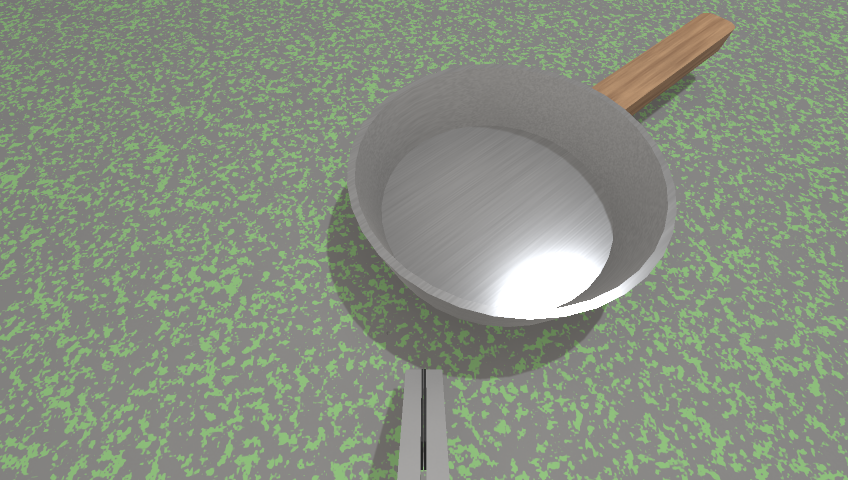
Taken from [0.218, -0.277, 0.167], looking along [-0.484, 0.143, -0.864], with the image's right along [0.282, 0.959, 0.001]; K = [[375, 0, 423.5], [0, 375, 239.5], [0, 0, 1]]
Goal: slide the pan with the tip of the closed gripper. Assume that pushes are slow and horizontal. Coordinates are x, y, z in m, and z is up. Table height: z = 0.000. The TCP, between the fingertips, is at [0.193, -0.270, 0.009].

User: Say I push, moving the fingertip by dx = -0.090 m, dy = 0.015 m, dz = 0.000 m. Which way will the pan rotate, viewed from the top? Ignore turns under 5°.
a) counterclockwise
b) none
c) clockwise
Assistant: c
